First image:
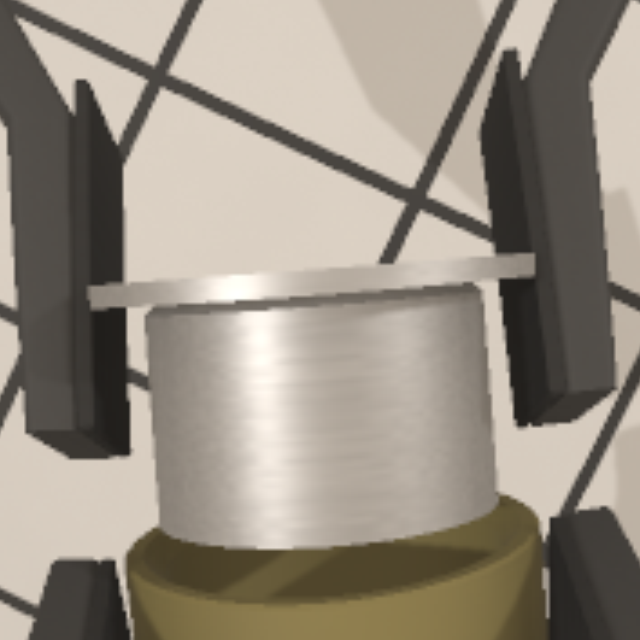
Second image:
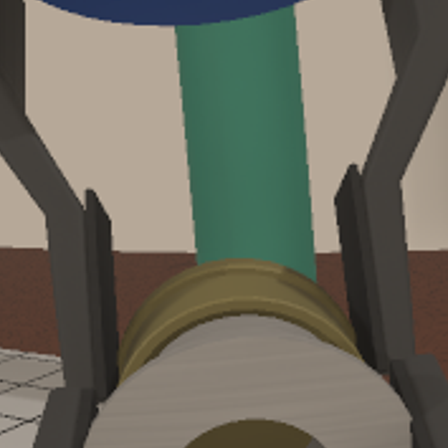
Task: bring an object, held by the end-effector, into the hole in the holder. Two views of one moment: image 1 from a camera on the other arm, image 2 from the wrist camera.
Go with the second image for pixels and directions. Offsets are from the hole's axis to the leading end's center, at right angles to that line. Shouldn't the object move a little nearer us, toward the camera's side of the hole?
No
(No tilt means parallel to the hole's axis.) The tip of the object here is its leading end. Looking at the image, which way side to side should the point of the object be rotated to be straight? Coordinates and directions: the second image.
Left
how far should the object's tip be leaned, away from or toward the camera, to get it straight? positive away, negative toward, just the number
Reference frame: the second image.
+5°
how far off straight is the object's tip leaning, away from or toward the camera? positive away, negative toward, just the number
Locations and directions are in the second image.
-5°
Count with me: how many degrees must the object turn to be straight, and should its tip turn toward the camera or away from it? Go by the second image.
5 degrees, away from the camera.
